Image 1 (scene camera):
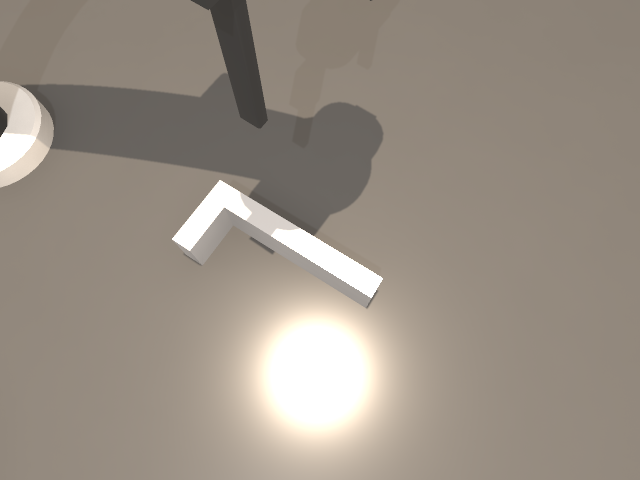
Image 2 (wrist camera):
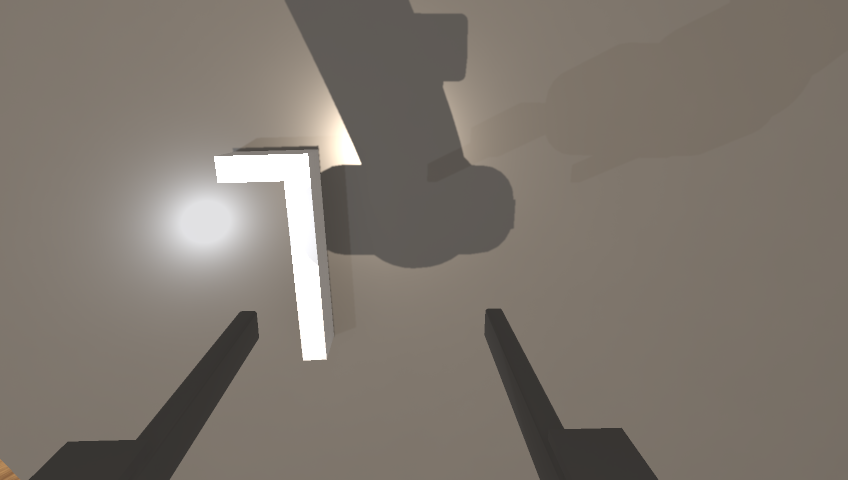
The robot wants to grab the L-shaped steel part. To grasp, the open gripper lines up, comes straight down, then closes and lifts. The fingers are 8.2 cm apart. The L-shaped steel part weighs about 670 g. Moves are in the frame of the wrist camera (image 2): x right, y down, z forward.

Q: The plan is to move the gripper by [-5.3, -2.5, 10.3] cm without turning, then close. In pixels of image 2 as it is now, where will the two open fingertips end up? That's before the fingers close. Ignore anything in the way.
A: [233, 249] and [373, 248]

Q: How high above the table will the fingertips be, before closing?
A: 3.7 cm

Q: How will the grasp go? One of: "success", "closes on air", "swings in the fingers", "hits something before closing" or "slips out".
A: closes on air

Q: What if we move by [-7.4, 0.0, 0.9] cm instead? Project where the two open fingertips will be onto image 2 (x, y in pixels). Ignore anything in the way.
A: [73, 319] and [291, 316]

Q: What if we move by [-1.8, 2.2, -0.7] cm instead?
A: [200, 389] and [435, 385]
